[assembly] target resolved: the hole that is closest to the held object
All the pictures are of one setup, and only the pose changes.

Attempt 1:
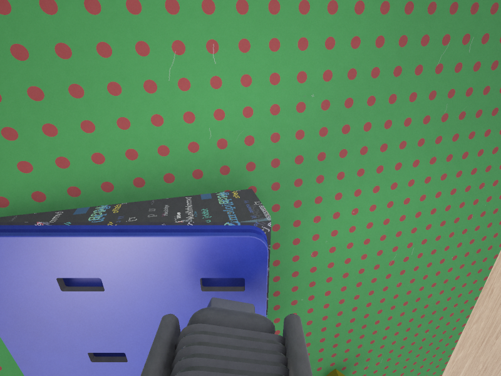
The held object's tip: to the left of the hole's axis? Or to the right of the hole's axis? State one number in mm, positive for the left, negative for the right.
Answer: -5.5
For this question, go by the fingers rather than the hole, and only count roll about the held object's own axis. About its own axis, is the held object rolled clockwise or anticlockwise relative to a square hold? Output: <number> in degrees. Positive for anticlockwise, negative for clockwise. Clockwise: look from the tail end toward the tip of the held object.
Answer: -21
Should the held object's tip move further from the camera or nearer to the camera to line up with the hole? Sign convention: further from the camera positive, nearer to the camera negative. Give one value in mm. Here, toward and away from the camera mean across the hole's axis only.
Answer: -3.5
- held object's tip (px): [230, 305]
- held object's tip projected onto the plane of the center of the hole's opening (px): [232, 290]
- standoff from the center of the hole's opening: 9.7 mm

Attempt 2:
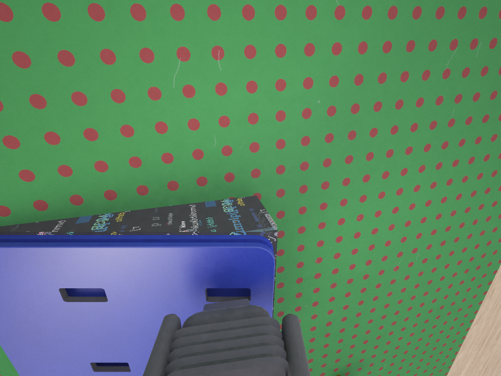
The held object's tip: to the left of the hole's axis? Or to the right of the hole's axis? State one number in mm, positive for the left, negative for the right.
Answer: -0.2
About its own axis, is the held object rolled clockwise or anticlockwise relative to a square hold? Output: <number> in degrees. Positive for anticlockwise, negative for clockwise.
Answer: +4
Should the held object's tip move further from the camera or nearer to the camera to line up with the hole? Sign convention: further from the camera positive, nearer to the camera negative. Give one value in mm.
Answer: -2.3
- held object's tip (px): [227, 306]
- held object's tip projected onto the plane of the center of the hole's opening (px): [228, 298]
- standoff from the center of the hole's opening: 5.4 mm

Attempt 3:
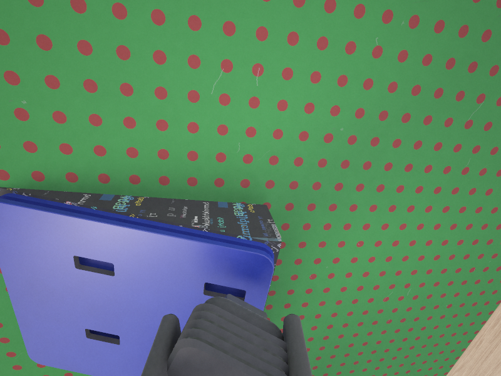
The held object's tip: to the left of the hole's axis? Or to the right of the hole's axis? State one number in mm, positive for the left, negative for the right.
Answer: -12.4
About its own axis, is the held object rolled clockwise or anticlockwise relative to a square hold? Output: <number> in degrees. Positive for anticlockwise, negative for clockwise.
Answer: -25
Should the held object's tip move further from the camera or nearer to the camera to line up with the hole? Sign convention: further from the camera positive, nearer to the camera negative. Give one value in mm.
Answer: +5.0
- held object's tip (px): [244, 308]
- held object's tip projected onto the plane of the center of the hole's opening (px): [247, 290]
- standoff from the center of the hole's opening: 11.8 mm

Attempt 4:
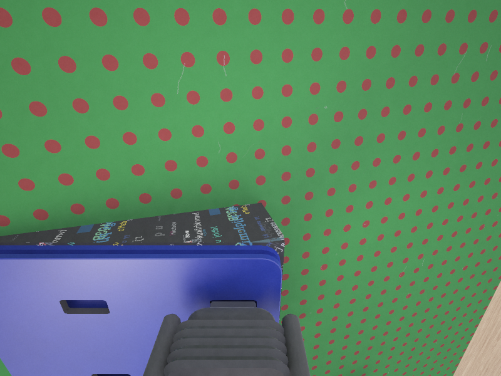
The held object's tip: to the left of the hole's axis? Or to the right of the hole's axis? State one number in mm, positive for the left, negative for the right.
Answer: 0.0
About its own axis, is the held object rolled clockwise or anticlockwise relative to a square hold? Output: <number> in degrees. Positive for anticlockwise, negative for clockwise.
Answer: 0
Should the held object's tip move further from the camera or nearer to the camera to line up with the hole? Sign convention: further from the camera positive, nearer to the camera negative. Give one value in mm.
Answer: 0.0
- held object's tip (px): [233, 307]
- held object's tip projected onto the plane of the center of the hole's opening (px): [233, 307]
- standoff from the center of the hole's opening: 0.2 mm

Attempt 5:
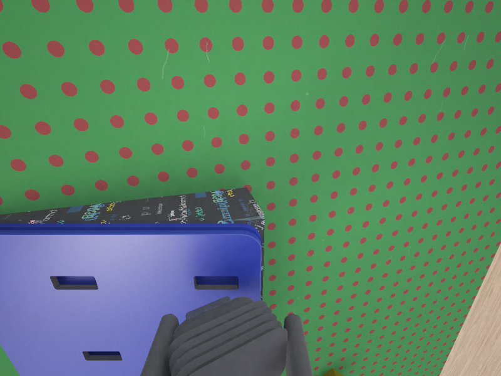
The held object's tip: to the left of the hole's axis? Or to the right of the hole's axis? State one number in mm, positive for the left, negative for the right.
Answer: +1.8
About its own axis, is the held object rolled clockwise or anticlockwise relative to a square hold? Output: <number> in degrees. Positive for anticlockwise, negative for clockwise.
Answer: 0
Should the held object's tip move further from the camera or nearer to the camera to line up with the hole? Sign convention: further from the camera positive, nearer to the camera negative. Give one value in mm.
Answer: -7.7
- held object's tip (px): [208, 310]
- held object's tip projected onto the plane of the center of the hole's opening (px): [211, 292]
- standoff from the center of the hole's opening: 11.1 mm

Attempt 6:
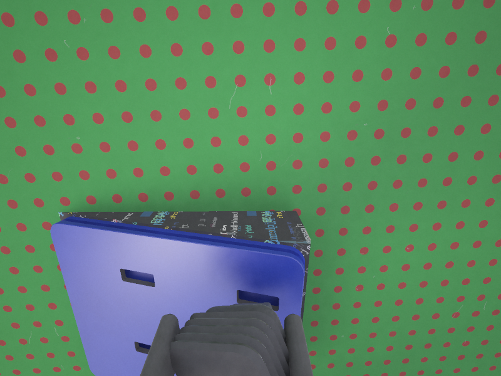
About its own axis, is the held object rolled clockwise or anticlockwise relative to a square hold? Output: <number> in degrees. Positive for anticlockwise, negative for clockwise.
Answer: +23
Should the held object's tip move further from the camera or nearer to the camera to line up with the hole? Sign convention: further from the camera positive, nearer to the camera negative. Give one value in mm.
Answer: +3.4
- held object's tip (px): [253, 310]
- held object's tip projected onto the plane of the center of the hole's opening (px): [257, 295]
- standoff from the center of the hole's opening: 10.5 mm
